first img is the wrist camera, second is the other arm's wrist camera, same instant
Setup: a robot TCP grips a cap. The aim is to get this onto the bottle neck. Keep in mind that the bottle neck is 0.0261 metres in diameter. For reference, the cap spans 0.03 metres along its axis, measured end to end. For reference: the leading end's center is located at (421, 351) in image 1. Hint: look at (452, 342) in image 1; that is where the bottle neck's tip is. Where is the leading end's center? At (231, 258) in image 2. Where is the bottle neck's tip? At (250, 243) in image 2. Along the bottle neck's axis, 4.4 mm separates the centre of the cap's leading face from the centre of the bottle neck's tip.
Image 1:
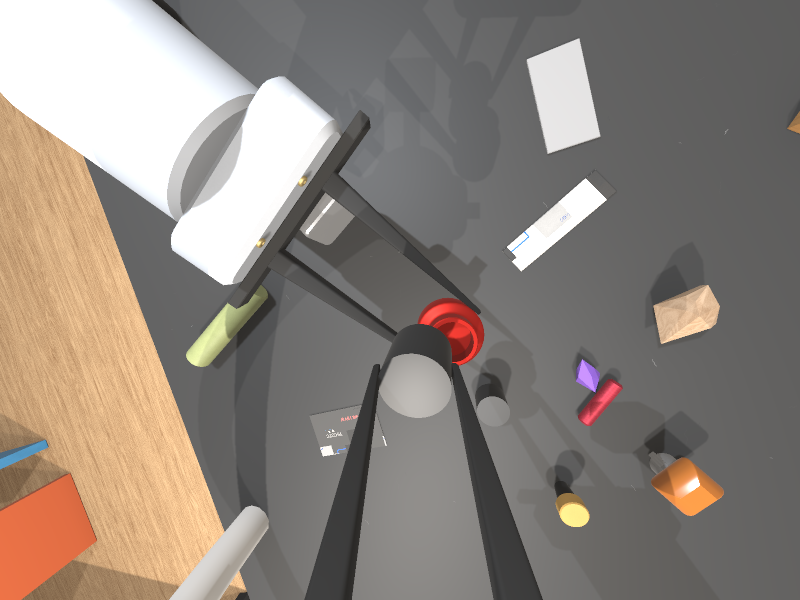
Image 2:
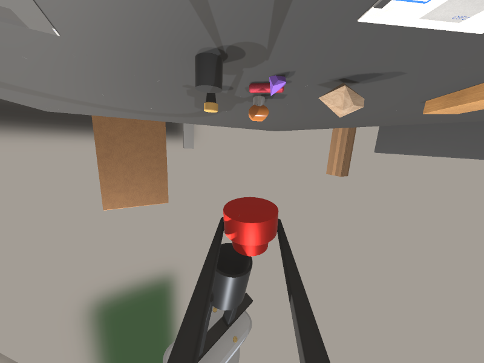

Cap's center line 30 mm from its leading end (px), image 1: (413, 386)
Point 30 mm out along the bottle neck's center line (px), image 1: (460, 364)
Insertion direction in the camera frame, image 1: [0.10, -0.15, 0.98]
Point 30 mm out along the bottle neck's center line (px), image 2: (249, 275)
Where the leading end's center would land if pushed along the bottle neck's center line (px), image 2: (231, 252)
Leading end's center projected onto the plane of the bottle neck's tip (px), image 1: (421, 348)

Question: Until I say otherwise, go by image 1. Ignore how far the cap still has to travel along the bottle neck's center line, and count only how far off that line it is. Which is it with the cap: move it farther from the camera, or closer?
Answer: Move it closer to the camera, 1 mm.

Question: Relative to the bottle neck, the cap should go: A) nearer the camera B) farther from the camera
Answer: A

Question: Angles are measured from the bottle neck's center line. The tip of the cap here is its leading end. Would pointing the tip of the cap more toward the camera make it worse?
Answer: Yes

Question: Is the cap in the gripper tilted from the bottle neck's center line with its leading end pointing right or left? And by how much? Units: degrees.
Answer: Right, 7°

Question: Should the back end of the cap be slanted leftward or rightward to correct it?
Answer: It should be slanted rightward.

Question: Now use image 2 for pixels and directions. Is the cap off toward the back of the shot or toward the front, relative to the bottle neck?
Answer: Toward the front

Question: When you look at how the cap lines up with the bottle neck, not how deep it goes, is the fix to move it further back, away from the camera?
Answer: Yes

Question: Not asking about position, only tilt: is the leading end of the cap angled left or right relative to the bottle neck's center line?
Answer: Right

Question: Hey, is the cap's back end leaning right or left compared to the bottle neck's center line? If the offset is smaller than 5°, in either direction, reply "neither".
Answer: Left

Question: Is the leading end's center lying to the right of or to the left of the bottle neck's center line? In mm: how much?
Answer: Left, 14 mm
